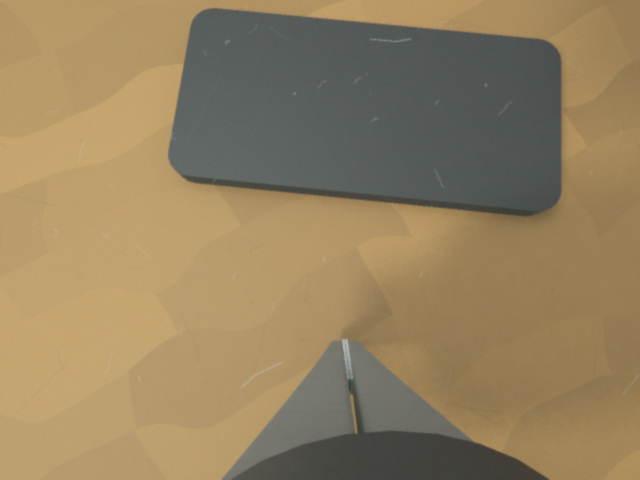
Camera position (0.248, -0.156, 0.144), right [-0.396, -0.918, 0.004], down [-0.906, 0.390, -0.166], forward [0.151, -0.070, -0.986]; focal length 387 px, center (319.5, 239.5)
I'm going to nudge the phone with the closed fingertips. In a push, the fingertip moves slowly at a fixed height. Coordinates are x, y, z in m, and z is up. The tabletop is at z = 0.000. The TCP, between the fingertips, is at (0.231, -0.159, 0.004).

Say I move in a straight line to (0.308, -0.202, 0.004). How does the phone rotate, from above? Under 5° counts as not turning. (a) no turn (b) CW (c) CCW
a

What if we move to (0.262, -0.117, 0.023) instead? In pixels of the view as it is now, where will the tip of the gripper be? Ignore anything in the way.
(182, 311)
